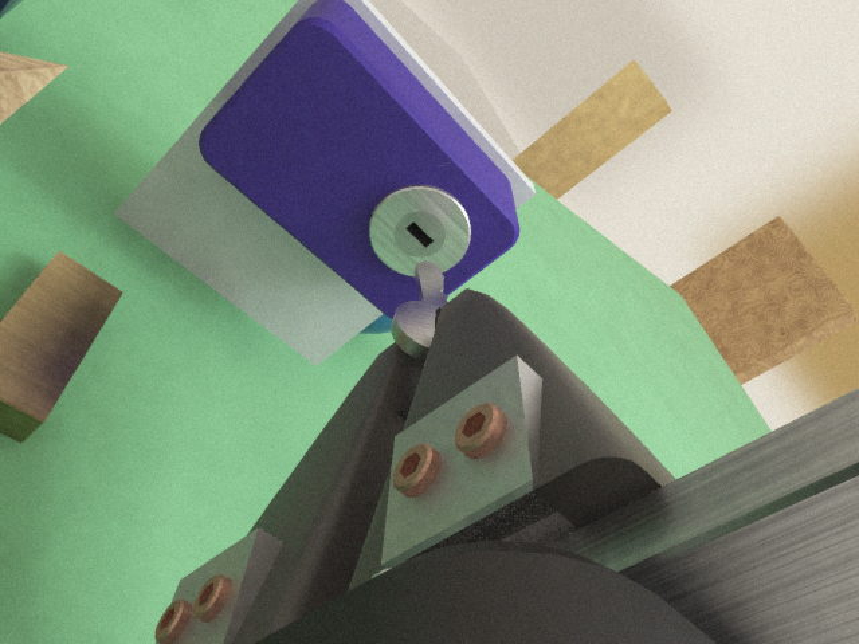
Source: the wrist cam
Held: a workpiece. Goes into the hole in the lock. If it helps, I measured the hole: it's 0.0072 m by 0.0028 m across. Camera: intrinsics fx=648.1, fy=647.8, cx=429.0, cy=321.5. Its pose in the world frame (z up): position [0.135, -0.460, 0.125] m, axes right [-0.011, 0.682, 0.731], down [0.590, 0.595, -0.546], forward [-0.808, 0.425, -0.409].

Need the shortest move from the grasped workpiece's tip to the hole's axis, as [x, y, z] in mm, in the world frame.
[0.0, -3.3, 0.1]

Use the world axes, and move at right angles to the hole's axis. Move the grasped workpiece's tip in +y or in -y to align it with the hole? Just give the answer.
-y

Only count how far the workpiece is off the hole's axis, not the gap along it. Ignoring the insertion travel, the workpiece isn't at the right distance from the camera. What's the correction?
Bring it closer to the camera.

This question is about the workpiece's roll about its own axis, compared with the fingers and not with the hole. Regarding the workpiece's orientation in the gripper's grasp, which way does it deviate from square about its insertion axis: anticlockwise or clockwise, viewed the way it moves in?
Anticlockwise

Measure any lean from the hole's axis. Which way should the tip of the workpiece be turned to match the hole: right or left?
Right

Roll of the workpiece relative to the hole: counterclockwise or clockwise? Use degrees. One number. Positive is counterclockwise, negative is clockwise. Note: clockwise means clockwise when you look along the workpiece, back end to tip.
30

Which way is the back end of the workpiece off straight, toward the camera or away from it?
Toward the camera, by 7°.

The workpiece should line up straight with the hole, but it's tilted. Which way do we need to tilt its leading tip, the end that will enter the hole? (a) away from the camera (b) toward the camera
b

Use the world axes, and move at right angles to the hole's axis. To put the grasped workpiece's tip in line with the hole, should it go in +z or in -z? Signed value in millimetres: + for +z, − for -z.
0.1

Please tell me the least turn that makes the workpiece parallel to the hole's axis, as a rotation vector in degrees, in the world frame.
[0, 9, 0]
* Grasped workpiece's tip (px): x=427, y=265
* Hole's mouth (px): x=419, y=234
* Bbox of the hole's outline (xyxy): [405, 221, 434, 247]

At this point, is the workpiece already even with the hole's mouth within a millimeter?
No
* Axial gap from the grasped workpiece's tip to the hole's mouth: 10.4 mm
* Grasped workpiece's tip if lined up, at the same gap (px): x=418, y=256
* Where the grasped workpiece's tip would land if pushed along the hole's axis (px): x=428, y=243
